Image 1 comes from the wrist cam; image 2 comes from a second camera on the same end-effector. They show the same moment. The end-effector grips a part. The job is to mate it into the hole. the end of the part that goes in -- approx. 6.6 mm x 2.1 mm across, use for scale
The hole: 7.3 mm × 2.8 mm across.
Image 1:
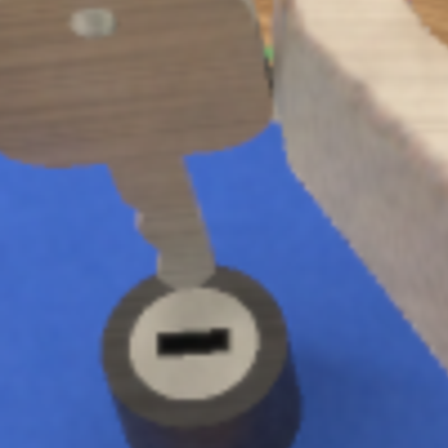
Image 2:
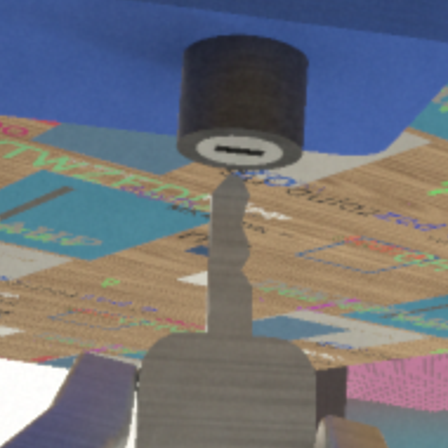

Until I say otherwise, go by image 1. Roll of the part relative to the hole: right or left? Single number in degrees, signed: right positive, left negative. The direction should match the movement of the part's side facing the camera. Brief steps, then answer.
Across its tip, its midline runs from (176, 281) to (196, 279)
Matched to the hole, that would run from (176, 281) to (196, 279)
So it's rolled about 0°
Answer: 0

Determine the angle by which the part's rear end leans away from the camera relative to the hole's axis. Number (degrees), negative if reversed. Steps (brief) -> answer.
Tip at (186, 280)
30 mm back along its center line: (128, 110)
If it were straight, that would be at (139, 103)
The difference has a component of 4.1 px closer to the camera
At about 8.88 px/mm, that's 4.1 / 8.88 = 0.5 mm
Its rear end leans asin(0.5 / 30) = 1° that way, so its tip points farther from the camera
Answer: -1

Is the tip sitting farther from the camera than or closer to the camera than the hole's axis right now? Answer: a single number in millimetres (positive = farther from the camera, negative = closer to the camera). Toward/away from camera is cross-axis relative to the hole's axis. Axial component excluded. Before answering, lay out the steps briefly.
Image 1: tip at (186, 280), hole at (193, 343)
Image 2: tip at (233, 177), hole at (239, 150)
Let g be the gap along the axis, d the offset away from image 1's camera, and s the offset to the right in image 1
s ≈ 0.9 mm
In image 1 it looks 6.1 mm out along the axis: 0.52 g + 0.85 d = 6.1
In image 2 it looks 4.0 mm out along the axis: 0.95 g + 0.32 d + 0.02 s = 4.0
Solving: g = 2.2 mm, d = 5.8 mm
Answer: +5.8

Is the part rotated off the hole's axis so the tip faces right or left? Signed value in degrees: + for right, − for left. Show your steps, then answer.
Tip at (186, 280)
30 mm back along its center line: (128, 110)
If it were straight, that would be at (139, 103)
The difference has a component of 12.3 px left
At about 11.28 px/mm, that's 12.3 / 11.28 = 1.1 mm
Its rear end leans asin(1.1 / 30) = 2° that way, so its tip points right
Answer: +2
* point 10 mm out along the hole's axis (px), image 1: (179, 289)
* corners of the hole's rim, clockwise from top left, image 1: (156, 333), (230, 327), (231, 352), (156, 358)
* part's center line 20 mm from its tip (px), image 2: (229, 307)
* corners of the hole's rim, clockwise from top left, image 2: (216, 144), (265, 150), (262, 156), (213, 150)
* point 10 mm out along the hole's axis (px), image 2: (234, 217)
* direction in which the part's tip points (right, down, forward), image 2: [0.03, -0.99, 0.17]
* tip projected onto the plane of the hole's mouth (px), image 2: (234, 163)
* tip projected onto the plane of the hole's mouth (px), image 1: (189, 292)

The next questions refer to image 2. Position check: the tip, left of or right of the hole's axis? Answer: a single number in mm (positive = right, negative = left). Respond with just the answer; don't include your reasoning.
-0.6
